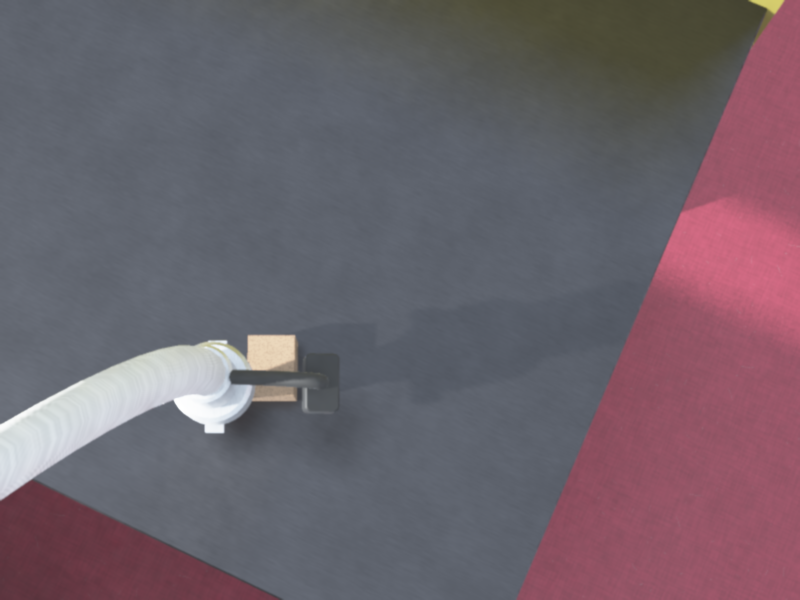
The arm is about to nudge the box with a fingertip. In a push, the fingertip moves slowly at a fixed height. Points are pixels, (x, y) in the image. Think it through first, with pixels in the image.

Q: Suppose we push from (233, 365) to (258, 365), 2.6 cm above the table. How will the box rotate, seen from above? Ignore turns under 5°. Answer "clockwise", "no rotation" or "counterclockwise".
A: Center of mass: (272, 368)
Looking along the push, its line passes 0.1 cm left of the center of mass.
That leaves almost no lever to turn it.
Answer: no rotation
